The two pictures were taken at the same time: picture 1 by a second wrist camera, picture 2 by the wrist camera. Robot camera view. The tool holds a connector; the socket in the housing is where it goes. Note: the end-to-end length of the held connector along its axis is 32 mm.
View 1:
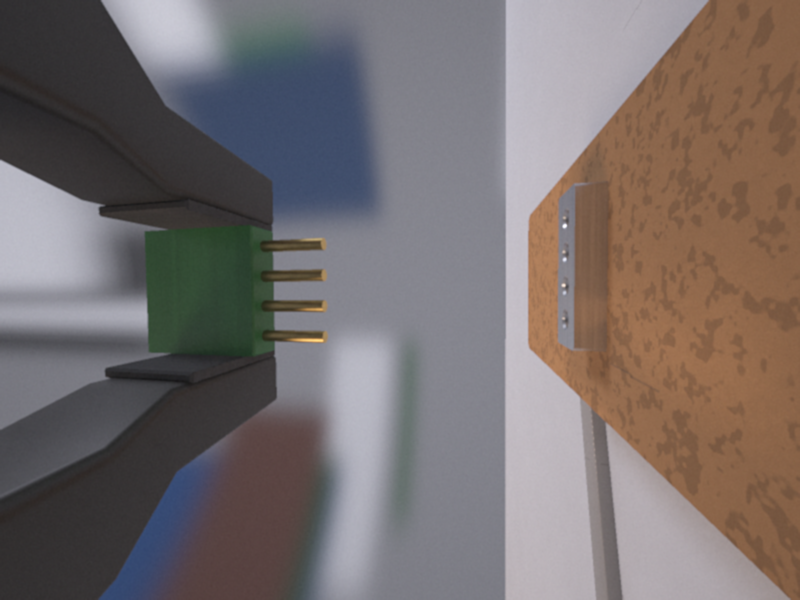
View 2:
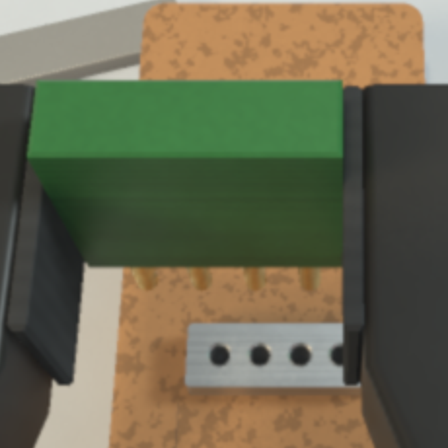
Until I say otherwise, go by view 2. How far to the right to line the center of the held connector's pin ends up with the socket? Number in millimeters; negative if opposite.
+3.7

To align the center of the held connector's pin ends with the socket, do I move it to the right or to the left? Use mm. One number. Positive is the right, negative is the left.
+3.7

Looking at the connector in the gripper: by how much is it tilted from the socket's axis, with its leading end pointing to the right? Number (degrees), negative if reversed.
0

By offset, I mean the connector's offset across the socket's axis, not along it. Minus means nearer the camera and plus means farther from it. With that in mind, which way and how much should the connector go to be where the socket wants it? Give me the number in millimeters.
+3.2 mm

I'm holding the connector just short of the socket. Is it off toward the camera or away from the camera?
It's off toward the camera.
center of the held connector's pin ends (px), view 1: [324, 290]
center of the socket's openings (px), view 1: [565, 269]
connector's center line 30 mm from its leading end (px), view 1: [172, 291]
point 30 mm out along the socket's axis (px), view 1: [375, 273]
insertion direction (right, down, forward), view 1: [0.98, 0.00, -0.21]
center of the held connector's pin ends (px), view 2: [229, 280]
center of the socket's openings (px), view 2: [280, 354]
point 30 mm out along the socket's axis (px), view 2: [265, 269]
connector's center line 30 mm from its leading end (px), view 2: [191, 132]
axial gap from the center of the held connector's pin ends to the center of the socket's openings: 37.5 mm
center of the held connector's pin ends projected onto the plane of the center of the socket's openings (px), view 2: [255, 385]
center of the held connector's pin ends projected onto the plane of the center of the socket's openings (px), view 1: [573, 288]
